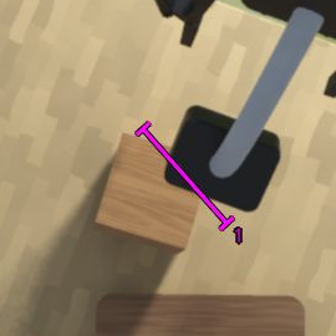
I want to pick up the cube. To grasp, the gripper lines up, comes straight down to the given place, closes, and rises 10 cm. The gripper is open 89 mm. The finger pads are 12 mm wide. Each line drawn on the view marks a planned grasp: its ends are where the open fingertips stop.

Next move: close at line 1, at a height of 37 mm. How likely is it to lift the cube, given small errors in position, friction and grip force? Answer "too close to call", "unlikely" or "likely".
unlikely
